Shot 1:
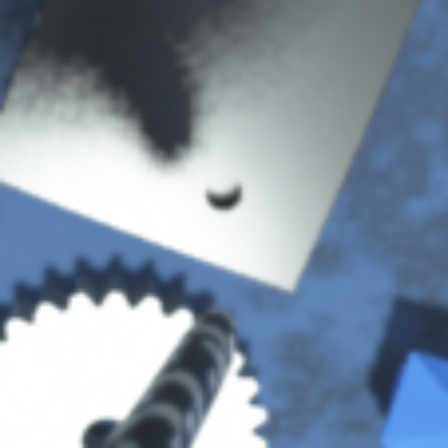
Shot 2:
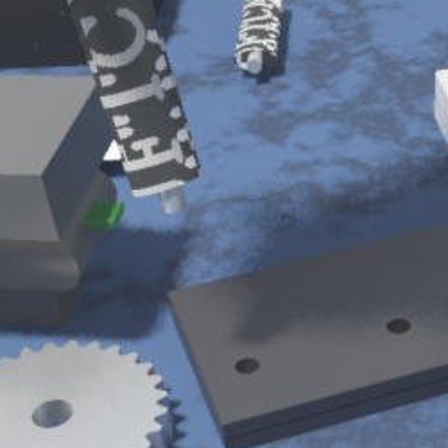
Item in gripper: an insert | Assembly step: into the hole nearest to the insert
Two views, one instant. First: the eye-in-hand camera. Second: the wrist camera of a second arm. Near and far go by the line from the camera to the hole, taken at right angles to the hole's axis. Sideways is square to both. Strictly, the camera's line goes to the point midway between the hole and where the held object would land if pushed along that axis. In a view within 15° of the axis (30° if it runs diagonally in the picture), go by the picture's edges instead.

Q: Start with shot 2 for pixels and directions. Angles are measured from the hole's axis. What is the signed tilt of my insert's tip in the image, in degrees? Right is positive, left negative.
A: 8°
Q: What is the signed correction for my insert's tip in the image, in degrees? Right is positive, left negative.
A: -8°
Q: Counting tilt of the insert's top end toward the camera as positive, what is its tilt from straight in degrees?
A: -16°
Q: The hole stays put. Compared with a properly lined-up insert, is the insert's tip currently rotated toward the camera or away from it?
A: The tip is rotated 16° toward the camera.
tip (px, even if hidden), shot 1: [208, 350]
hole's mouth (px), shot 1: [223, 194]
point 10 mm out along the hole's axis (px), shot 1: [230, 209]
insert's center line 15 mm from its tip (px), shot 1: [179, 399]
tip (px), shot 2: [176, 208]
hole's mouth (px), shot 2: [247, 365]
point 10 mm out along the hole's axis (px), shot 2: [243, 334]
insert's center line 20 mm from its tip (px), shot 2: [147, 118]
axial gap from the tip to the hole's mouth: 46.3 mm
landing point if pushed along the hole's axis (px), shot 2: [204, 368]
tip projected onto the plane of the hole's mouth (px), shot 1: [181, 243]
